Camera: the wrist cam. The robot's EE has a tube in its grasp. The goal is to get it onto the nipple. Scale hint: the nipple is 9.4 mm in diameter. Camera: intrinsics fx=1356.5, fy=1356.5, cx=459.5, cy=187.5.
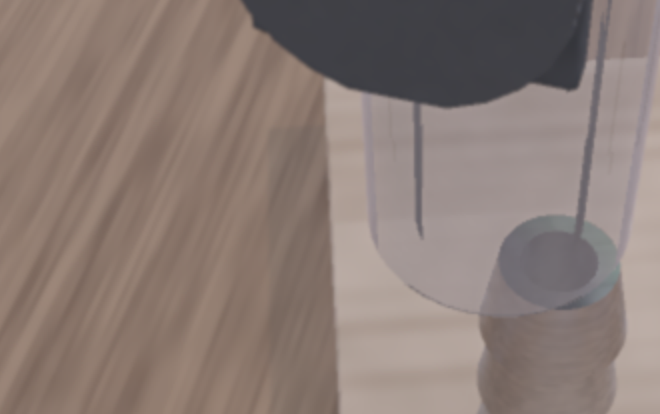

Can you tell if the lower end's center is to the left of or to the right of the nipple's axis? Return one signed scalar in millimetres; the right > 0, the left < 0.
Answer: -3.7

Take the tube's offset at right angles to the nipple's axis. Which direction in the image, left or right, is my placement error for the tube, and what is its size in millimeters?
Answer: Left, 3.7 mm

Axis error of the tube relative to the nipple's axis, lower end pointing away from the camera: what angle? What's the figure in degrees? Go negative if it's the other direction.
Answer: 0

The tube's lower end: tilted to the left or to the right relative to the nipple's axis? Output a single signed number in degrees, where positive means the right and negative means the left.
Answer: 0
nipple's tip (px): [559, 260]
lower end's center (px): [499, 213]
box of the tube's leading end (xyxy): [368, 120, 631, 319]
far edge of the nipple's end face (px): [562, 215]
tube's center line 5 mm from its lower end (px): [502, 154]
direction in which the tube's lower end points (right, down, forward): [-0.01, 0.67, 0.74]
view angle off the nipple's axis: 39 degrees
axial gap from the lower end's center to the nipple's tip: 3.9 mm
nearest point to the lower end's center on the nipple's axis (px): [564, 218]
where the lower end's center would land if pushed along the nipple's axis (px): [497, 256]
